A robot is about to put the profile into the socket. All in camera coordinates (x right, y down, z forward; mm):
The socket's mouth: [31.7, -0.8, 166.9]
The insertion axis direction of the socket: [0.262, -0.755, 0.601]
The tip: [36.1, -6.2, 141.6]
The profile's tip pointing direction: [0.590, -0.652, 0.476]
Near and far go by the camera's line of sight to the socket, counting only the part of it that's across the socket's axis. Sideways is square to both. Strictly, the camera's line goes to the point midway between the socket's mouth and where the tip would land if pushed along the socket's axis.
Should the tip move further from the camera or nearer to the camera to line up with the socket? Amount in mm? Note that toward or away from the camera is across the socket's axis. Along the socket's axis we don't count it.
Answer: 22.6 mm further
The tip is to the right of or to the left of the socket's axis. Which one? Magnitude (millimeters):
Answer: 8.6 mm right
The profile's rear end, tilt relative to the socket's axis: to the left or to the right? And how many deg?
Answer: 21° left
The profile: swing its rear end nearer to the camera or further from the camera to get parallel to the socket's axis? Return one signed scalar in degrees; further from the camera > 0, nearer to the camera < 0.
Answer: -1
